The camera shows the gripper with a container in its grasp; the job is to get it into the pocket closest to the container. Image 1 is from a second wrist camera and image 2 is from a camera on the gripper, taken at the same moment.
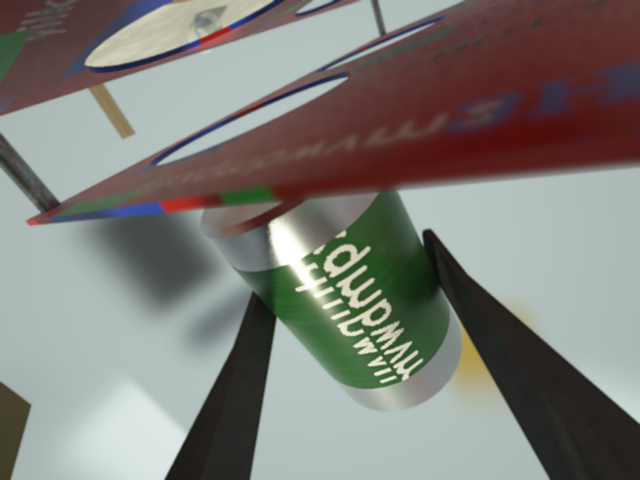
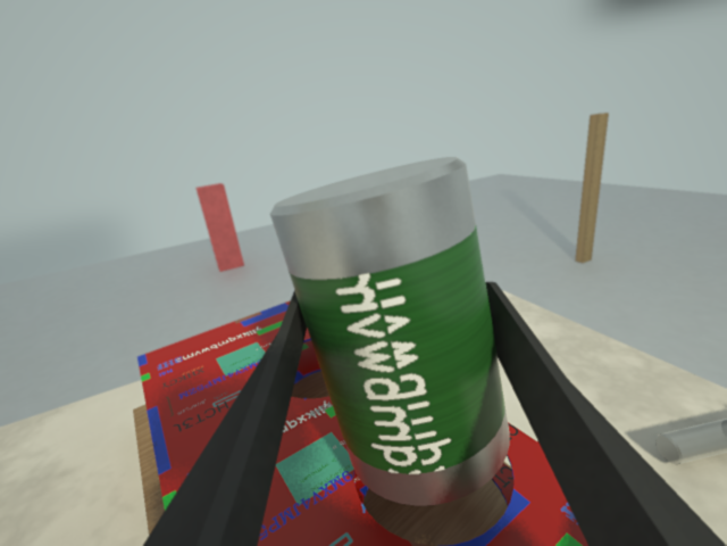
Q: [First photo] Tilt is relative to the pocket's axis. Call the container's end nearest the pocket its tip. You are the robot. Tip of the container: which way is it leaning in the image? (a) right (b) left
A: b
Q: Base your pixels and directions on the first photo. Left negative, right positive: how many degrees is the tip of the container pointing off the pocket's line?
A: -8°
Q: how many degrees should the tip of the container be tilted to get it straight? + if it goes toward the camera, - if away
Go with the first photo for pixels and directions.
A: -2°
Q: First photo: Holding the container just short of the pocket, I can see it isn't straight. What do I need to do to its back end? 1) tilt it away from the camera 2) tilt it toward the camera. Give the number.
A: 2
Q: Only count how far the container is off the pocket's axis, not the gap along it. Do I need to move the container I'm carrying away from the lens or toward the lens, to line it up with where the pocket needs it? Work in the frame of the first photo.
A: I need to move it away from the lens.
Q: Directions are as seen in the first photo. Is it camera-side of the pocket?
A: Yes.
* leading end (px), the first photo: (276, 167)
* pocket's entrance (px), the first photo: (253, 121)
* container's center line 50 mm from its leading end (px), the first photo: (347, 275)
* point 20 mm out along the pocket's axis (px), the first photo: (281, 182)
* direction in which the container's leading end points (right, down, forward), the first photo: [-0.48, -0.72, -0.50]
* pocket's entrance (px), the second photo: (430, 464)
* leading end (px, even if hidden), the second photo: (427, 437)
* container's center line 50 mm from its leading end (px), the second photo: (398, 321)
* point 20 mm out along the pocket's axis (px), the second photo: (427, 425)
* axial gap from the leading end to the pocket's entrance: 14.8 mm
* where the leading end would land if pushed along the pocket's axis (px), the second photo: (429, 466)
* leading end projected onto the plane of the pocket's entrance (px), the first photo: (254, 120)
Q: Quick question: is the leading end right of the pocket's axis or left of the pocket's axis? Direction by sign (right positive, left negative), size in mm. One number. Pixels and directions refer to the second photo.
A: -0.6
